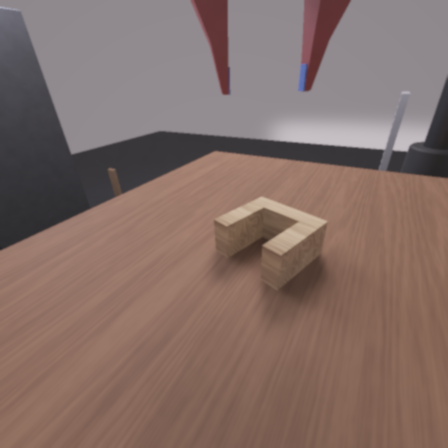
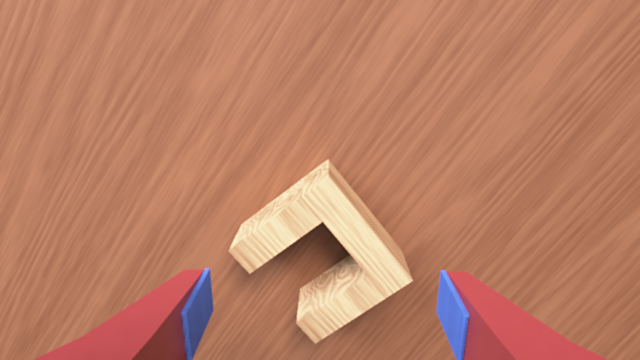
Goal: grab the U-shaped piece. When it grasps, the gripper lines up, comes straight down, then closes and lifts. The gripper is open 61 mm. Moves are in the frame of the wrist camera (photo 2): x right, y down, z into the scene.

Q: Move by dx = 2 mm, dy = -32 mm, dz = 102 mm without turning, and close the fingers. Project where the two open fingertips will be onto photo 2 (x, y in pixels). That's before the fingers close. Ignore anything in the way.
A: (268, 175) and (385, 175)

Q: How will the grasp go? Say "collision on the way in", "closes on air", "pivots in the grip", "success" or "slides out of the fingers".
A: slides out of the fingers

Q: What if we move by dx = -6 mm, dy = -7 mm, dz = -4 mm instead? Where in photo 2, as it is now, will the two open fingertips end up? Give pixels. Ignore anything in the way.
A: (187, 264) and (420, 266)

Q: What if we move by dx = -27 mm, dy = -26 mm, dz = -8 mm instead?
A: (95, 192) and (339, 194)

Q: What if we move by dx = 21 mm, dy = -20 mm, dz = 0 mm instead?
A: (288, 215) and (514, 217)

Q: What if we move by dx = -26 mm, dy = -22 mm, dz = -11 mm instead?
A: (94, 210) and (344, 212)
